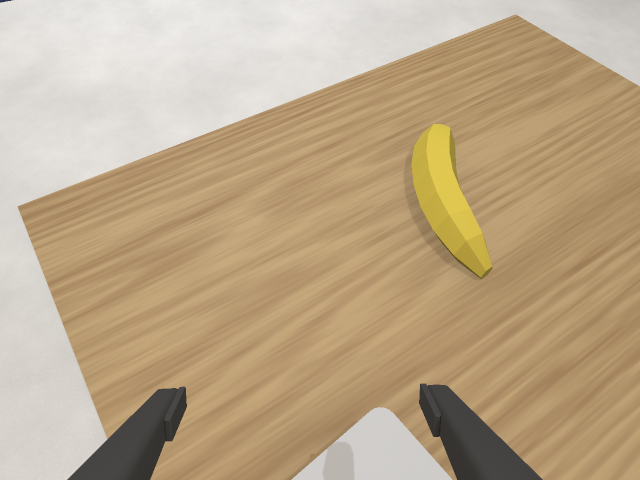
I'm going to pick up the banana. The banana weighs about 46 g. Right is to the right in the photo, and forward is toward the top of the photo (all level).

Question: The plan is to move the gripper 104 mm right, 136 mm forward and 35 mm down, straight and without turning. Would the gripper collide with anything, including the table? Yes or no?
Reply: No

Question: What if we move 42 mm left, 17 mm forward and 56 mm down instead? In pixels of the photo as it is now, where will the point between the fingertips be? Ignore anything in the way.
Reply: (196, 400)

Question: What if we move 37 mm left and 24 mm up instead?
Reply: (140, 357)

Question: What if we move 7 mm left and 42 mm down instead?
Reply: (283, 437)
